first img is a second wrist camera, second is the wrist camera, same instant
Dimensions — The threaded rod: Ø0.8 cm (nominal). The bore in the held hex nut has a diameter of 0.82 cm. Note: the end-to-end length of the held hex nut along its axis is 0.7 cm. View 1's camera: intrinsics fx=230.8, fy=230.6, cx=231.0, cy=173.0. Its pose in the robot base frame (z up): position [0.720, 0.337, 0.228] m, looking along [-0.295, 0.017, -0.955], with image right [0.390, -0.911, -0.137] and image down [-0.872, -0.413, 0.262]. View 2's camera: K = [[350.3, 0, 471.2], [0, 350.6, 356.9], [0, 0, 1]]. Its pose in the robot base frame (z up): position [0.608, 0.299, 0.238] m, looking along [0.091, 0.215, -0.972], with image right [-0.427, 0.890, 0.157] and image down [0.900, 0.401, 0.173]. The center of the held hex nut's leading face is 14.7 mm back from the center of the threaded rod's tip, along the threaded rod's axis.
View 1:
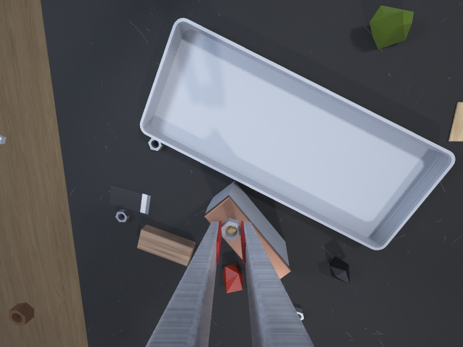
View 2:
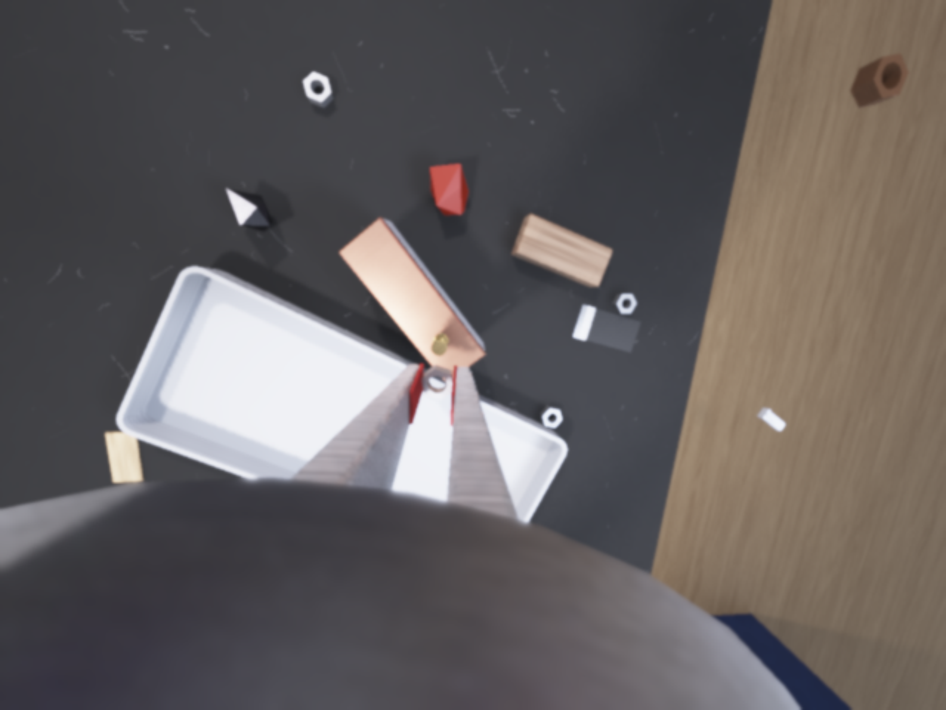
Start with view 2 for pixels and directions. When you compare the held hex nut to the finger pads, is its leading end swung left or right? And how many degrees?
0°
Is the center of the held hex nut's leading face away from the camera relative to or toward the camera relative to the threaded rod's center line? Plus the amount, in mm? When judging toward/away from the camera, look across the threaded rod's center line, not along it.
away, 10 mm
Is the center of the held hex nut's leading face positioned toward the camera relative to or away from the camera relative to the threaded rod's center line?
away
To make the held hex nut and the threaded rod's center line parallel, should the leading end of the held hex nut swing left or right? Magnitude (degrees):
0°
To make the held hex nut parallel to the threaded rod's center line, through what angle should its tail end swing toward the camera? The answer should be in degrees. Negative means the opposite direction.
0
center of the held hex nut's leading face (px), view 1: (231, 227)
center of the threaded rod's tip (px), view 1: (232, 233)
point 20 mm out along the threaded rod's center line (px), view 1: (232, 245)
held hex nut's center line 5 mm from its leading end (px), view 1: (231, 230)
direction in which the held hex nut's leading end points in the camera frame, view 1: [0.00, -0.16, 0.99]
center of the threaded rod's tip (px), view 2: (438, 348)
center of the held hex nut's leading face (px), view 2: (438, 379)
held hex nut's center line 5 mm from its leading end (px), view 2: (437, 383)
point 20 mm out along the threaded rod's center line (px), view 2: (435, 360)
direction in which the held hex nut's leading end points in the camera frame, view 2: [-0.02, -0.28, 0.96]
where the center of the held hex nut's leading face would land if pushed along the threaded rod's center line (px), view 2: (440, 369)
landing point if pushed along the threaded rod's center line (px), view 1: (231, 220)
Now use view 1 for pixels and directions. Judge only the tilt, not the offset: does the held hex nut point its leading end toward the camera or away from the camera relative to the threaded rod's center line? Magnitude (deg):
0°
